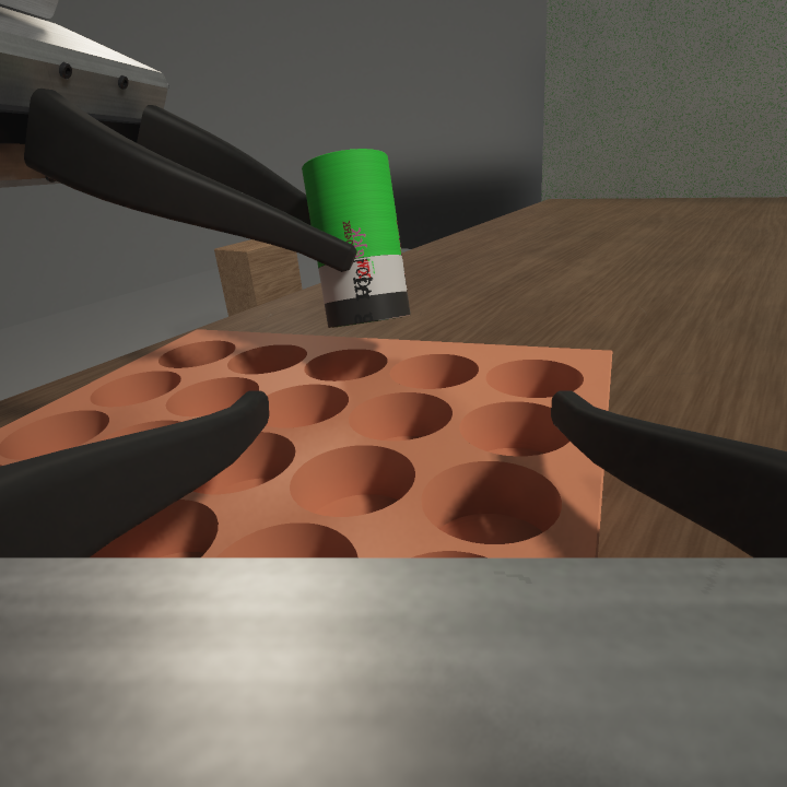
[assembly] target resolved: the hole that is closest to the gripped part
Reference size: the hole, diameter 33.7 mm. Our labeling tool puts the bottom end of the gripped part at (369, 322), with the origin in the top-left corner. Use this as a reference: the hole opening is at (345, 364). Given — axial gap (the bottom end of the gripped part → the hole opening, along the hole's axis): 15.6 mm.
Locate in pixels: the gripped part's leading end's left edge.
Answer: (328, 328)
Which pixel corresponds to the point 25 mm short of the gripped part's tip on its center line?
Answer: (359, 258)
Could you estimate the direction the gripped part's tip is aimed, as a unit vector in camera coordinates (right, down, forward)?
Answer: [0.15, 0.98, 0.14]
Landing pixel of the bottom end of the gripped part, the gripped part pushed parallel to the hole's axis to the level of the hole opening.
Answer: (373, 358)
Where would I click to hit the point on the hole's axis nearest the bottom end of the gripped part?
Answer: (341, 327)
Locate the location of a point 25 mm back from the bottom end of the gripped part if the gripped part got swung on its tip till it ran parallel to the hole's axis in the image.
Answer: (363, 258)
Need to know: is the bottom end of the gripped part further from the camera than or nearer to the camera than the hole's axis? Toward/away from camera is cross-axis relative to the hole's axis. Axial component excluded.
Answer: Further
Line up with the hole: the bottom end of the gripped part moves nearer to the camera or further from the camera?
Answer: Nearer
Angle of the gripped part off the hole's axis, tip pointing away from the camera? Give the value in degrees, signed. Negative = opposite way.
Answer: -17
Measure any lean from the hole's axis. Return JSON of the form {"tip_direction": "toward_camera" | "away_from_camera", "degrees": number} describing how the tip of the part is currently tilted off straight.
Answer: {"tip_direction": "toward_camera", "degrees": 17}
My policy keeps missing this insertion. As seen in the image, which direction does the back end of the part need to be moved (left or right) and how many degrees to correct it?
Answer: Right, 2 degrees
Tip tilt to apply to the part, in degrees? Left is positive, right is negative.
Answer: +2°
